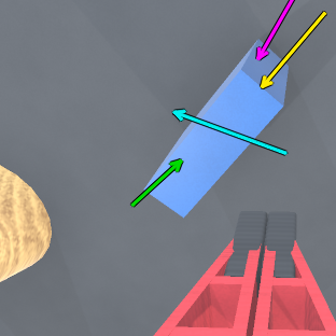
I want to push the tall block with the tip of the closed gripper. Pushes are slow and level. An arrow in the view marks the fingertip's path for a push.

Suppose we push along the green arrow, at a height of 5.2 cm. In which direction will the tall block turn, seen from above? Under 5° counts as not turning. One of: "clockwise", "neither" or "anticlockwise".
neither
